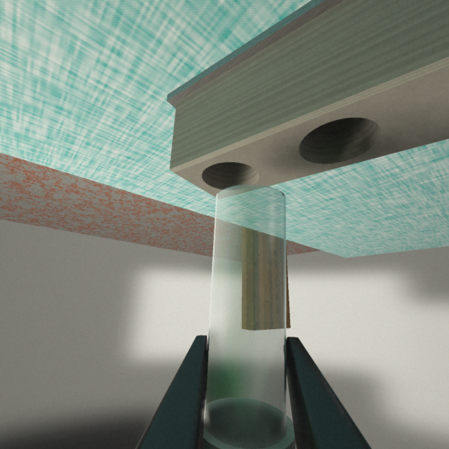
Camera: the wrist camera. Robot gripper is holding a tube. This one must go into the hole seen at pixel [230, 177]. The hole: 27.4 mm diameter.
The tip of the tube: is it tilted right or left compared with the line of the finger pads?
Right
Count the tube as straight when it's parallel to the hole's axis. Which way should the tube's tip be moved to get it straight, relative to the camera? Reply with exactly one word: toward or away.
away
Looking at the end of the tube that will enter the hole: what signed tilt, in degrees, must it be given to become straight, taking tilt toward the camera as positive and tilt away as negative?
-5.6°
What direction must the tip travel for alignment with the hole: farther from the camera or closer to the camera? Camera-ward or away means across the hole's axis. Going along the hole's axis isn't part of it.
Farther
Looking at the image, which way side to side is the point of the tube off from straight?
Right
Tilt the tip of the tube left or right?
Left
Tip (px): (250, 195)
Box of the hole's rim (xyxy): [201, 162, 258, 190]
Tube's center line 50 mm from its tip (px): (246, 331)
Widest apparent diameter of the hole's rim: 57 px
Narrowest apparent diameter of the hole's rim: 28 px
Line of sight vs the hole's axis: 61.4°
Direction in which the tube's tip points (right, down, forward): [0.05, -0.98, 0.20]
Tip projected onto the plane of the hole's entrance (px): (250, 157)
